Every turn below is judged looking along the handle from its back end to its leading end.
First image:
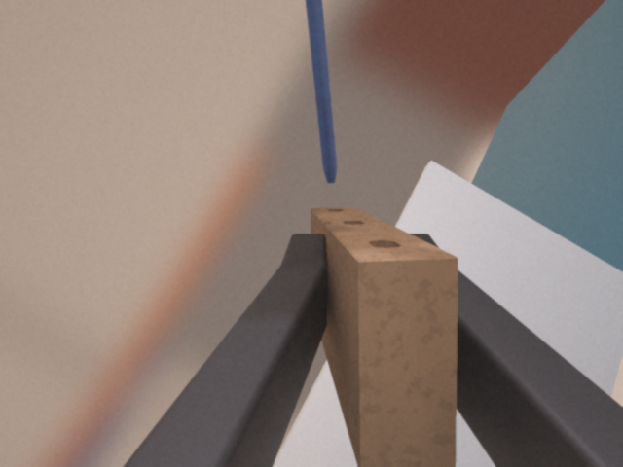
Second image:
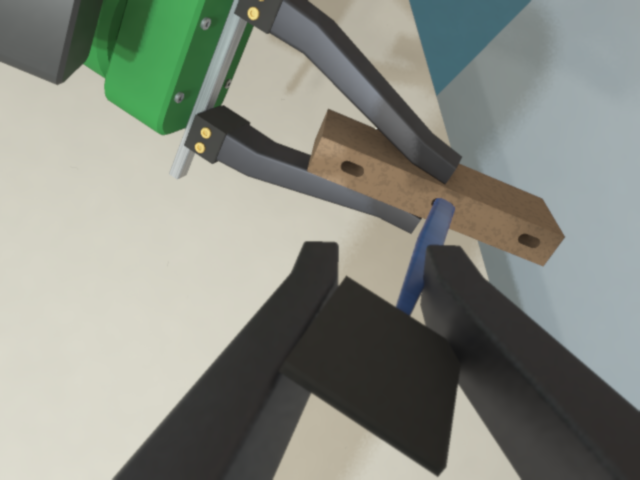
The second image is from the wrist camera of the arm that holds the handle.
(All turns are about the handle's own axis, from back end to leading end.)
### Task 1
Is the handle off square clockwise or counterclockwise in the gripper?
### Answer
Clockwise
